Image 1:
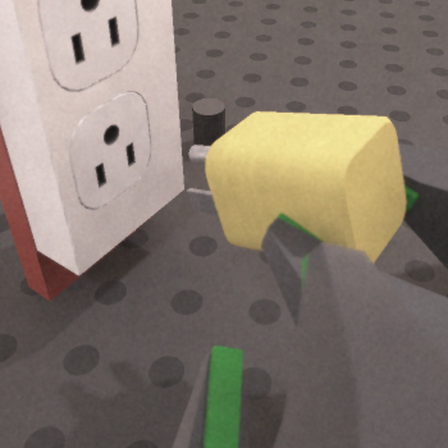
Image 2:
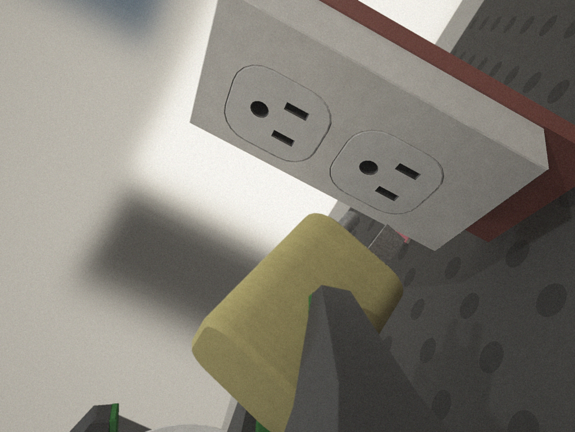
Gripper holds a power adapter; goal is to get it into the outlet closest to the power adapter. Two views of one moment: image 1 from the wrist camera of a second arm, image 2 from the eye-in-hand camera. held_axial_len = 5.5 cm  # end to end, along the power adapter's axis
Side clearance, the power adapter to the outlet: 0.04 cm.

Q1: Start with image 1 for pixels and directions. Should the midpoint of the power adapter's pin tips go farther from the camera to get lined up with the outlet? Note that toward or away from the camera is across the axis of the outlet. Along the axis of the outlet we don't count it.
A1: No

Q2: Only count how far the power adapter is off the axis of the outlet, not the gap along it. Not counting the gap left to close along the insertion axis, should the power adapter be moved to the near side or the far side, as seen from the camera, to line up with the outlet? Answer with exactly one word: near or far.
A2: near

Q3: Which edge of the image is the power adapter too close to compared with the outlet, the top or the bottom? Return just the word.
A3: top

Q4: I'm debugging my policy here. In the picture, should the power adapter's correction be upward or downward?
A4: Downward

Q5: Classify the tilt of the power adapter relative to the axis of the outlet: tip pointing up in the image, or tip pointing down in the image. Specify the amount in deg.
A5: Down, 12 degrees

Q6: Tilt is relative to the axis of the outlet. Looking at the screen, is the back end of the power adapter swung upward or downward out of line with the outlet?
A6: upward

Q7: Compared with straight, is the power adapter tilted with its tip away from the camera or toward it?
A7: It's tilted with its tip away from the camera.

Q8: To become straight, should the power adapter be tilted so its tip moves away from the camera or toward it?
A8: It should be tilted so its tip moves toward the camera.
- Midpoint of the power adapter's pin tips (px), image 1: (199, 171)
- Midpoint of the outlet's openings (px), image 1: (114, 151)
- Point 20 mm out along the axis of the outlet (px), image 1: (165, 174)
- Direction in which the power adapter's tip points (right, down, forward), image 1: [-0.79, -0.09, 0.61]
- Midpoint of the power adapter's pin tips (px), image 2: (369, 230)
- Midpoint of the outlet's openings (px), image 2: (383, 176)
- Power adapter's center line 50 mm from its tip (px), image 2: (260, 367)
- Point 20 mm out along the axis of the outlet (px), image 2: (373, 219)
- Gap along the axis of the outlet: 29 mm
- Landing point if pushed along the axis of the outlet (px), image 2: (385, 164)
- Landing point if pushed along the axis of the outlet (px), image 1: (124, 138)
